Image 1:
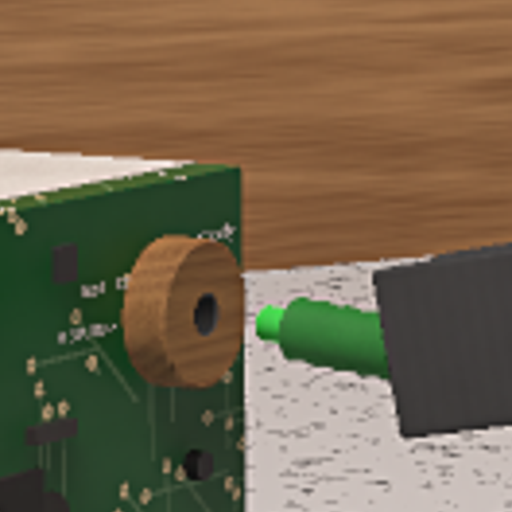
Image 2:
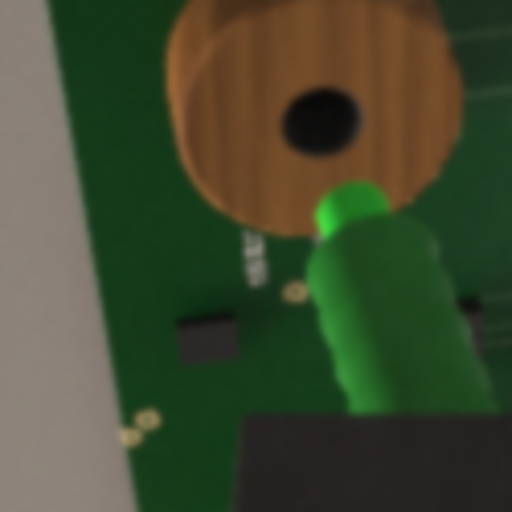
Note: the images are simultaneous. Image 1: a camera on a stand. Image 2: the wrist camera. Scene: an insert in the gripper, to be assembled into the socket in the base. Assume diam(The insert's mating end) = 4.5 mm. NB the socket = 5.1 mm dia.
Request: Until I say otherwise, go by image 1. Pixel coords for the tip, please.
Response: [265, 322]
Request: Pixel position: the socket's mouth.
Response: [206, 314]
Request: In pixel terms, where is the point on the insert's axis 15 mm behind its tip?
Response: [359, 341]
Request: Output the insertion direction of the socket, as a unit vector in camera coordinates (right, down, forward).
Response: [-0.86, -0.04, 0.50]
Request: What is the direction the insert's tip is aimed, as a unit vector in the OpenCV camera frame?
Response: [-0.82, -0.12, 0.55]
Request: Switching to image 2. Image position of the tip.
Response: [351, 208]
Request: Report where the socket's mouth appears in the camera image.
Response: [322, 122]
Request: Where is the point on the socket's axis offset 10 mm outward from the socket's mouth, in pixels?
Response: [347, 218]
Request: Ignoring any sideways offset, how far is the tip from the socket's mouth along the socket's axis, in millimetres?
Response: 9.1 mm
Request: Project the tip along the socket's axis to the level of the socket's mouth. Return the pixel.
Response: [329, 121]
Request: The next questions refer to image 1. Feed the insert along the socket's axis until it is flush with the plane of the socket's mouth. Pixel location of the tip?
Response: [206, 317]
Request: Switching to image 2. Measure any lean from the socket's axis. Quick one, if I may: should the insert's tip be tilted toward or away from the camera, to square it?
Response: Away
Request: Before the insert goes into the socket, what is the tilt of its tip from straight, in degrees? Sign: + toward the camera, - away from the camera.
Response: +4.8°
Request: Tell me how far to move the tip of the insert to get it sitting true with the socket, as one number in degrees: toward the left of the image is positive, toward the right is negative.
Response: -3.6°
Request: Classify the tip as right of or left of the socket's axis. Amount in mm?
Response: Right, 0.4 mm
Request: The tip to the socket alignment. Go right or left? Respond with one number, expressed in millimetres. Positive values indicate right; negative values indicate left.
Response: -0.4
